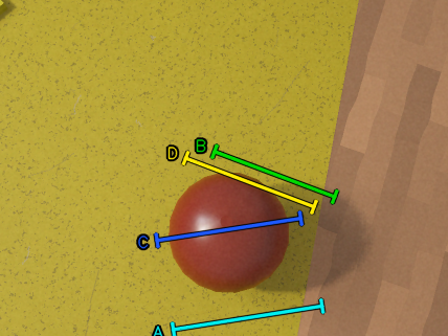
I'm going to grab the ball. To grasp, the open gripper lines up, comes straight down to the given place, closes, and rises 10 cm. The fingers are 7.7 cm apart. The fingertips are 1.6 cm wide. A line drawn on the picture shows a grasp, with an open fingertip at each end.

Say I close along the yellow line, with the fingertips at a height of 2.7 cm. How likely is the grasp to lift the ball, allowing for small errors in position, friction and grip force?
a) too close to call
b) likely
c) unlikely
c
